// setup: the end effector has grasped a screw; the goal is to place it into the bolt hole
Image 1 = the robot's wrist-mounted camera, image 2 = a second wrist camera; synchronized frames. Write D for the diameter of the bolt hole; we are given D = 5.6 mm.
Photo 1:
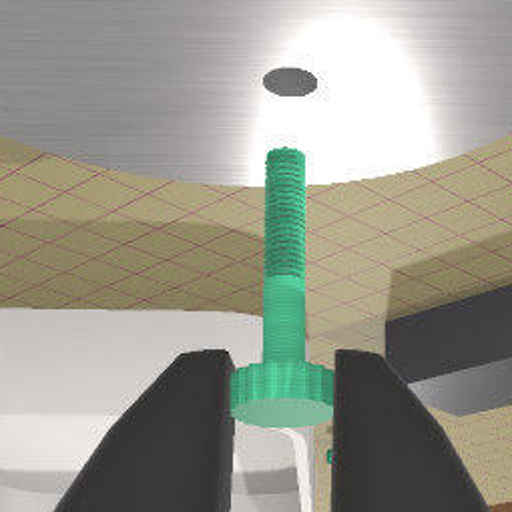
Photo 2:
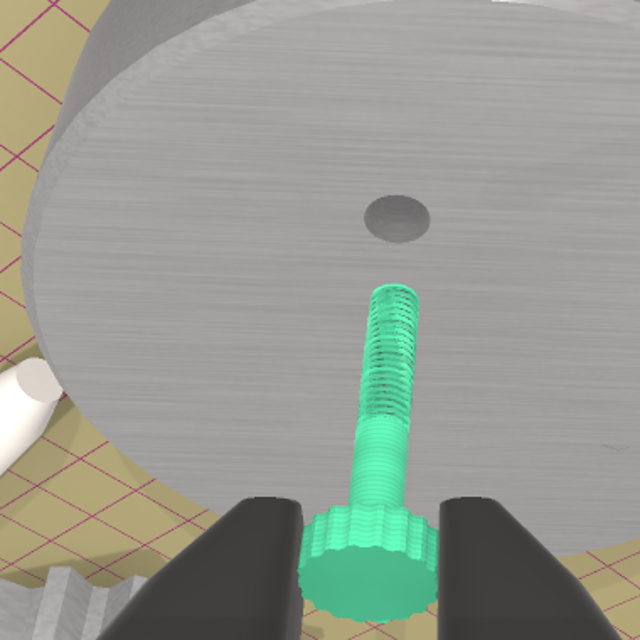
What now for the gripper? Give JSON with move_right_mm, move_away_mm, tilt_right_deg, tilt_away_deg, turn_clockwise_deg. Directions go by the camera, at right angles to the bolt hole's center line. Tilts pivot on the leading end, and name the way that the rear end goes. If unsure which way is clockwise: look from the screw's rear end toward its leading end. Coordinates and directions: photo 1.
{"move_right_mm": 0.3, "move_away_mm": 0.5, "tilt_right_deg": -1, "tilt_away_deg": 0, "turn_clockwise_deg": 0}
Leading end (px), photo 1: (285, 156)
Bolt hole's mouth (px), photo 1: (290, 82)
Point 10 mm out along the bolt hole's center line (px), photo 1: (287, 171)
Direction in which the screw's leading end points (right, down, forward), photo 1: [-0.03, -0.93, 0.38]
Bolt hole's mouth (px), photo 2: (397, 219)
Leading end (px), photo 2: (395, 299)
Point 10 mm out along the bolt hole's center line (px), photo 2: (391, 307)
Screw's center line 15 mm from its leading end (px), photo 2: (380, 452)
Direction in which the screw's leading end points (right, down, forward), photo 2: [0.03, -0.70, 0.71]
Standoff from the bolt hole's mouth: 0.0086 m
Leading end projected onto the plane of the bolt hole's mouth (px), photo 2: (399, 223)
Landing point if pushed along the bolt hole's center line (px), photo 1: (288, 79)
